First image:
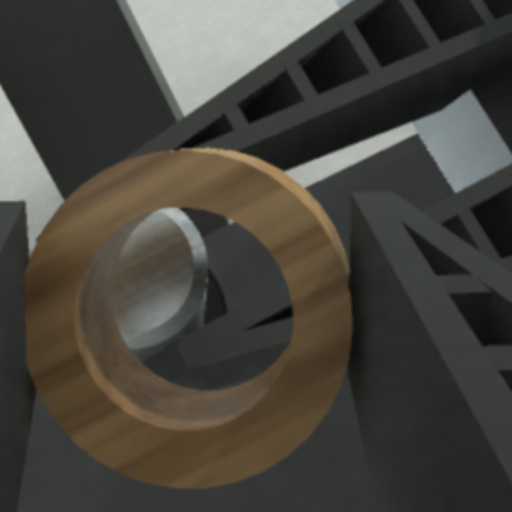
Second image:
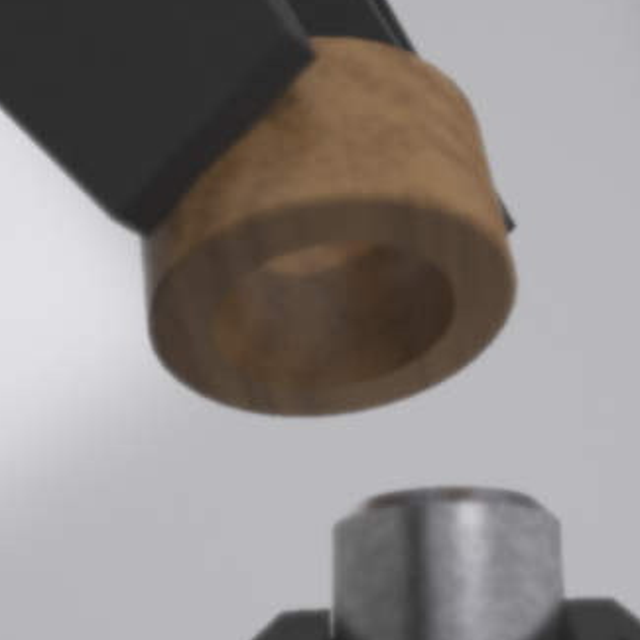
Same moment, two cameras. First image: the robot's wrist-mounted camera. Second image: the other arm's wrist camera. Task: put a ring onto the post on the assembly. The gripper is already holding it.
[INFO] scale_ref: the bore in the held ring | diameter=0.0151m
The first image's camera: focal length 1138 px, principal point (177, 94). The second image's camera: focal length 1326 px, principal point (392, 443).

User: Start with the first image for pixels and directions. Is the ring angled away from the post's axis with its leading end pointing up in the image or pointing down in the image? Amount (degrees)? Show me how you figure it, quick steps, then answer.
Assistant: Leading end at (205, 293)
10 mm back along its center line: (187, 313)
If it were straight, that would be at (206, 277)
The difference has a component of 35.0 px down in the image
At about 14.4 px/mm, that's 35.0 / 14.4 = 2.4 mm
Its back end leans asin(2.4 / 10) = 14° that way, so its leading end points up in the image
Final answer: up, 14°

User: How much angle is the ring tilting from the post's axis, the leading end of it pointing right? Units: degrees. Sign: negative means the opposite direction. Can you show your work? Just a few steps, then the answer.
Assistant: Leading end at (205, 293)
10 mm back along its center line: (187, 313)
If it were straight, that would be at (206, 277)
The difference has a component of 19.6 px left
At about 14.27 px/mm, that's 19.6 / 14.27 = 1.4 mm
Its back end leans asin(1.4 / 10) = 8° that way, so its leading end points right
Final answer: 8

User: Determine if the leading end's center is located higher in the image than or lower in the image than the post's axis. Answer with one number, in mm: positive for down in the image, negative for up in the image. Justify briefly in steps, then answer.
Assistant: Leading end at (205, 293), post at (129, 267)
Gap along the axis ≈ 11.1 mm
Pushed straight on, it lands at (203, 308)
Its miss has a component of 40.8 px down in the image
Scale that way ≈ 11.39 px/mm
Offset = 40.8 / 11.39 = 3.6 mm
Final answer: 3.6
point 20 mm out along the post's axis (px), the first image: (113, 229)
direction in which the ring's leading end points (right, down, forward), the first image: [0.15, 0.04, 0.99]
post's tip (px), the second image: (445, 508)
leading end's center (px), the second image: (335, 321)
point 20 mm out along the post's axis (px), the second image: (435, 213)
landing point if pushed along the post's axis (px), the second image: (337, 496)
